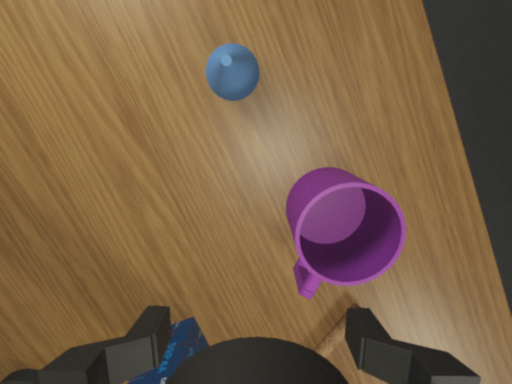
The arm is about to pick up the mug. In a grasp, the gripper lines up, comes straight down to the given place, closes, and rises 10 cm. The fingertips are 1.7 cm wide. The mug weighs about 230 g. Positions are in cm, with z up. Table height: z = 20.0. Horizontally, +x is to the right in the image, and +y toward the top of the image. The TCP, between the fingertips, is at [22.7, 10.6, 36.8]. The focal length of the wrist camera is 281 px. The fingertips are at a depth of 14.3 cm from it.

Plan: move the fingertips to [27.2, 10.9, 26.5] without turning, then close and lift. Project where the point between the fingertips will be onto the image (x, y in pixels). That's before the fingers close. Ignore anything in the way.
[310, 237]

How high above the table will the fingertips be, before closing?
6.5 cm

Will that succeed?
Yes.

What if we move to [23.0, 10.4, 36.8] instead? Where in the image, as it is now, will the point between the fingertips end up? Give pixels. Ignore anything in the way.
[265, 323]

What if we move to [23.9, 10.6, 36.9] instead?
[282, 323]

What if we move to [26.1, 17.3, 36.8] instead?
[334, 192]

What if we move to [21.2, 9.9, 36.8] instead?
[230, 333]

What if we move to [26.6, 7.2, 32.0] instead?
[313, 316]

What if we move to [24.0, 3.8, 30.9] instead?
[275, 345]

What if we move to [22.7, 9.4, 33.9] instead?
[258, 305]

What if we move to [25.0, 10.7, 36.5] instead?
[302, 316]
